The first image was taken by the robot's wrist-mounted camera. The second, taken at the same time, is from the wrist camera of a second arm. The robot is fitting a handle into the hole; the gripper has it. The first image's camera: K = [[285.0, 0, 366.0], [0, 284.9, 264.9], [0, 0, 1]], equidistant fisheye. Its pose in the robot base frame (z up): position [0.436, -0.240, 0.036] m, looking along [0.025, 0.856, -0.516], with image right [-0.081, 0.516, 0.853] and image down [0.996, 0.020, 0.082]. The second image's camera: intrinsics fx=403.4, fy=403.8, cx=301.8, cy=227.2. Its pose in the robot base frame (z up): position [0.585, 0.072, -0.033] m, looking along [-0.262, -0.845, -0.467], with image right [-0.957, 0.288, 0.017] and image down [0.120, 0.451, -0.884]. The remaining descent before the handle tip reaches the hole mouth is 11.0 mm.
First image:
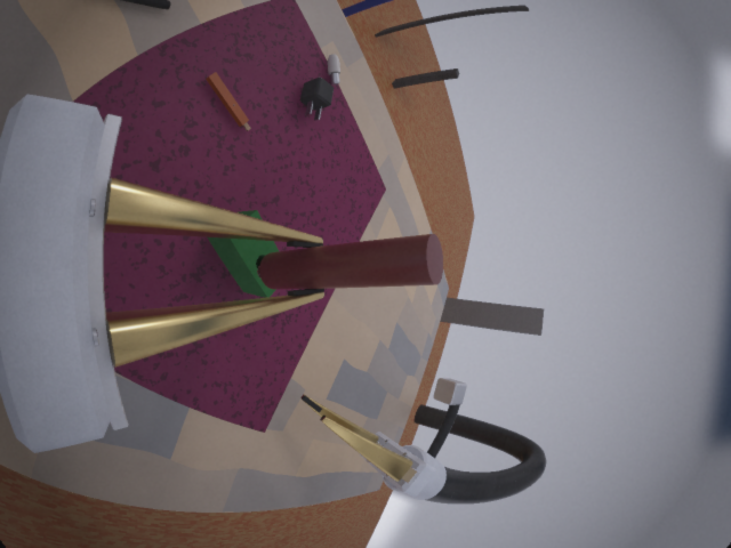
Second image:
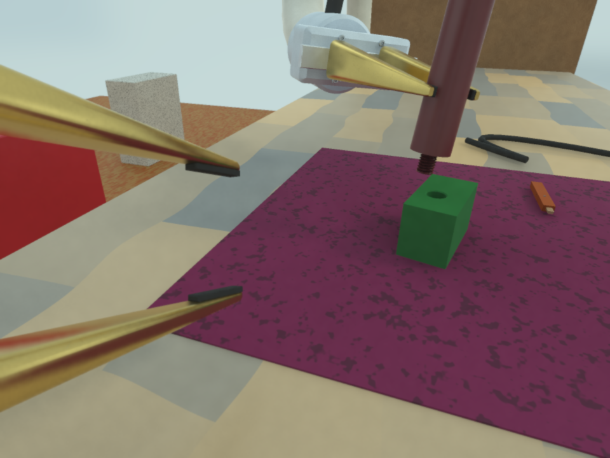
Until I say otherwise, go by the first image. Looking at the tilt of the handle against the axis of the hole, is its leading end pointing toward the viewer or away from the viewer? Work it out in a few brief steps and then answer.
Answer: If it were straight, the handle would be seen about 38° from end-on
It's seen about 36° from end-on
Its tail end leans 38 - 36 = 2° toward the viewer, so its leading end points away from the viewer
Answer: Away
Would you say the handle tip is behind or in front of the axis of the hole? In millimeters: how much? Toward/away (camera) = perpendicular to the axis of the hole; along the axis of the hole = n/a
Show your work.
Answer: The first image: leading end at [262, 271], hole at [262, 263]
The second image: leading end at [424, 172], hole at [436, 194]
Let g be the gap along the axis, d the offset away from the first image's camera, and s the offset downward in the first image
s ≈ 5.7 mm
In the first image it looks 0.6 mm out along the axis: 0.62 g + 0.79 d - 0.02 s = 0.6
In the second image it looks 11.6 mm out along the axis: 0.93 g - 0.31 d - 0.19 s = 11.6
Solving: g = 11.0 mm, d = -7.8 mm
Answer: 7.8 mm in front
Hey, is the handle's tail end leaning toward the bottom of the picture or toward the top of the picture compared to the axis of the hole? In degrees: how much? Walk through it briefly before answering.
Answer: Leading end at [262, 271]
50 mm back along its center line: [317, 267]
If it were straight, that would be at [319, 280]
The difference has a component of 12.5 px toward the top of the picture
At about 1.85 px/mm, that's 12.5 / 1.85 = 6.8 mm
Its tail end leans asin(6.8 / 50) = 8° that way, so its leading end points toward the bottom of the picture
Answer: 8° up
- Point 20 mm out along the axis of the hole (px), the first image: [281, 265]
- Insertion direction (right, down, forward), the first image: [-0.85, -0.08, 0.52]
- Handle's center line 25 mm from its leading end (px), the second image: [436, 129]
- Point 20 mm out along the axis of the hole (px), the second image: [442, 161]
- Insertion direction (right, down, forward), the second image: [-0.02, 0.88, 0.47]
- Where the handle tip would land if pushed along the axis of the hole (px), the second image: [421, 189]
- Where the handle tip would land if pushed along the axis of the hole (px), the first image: [253, 270]
